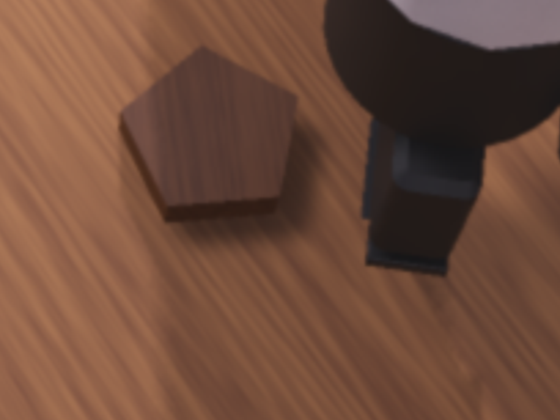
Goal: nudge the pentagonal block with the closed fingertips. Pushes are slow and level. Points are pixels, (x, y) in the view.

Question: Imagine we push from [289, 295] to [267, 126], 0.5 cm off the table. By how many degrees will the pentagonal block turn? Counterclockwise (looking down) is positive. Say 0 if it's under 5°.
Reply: 51
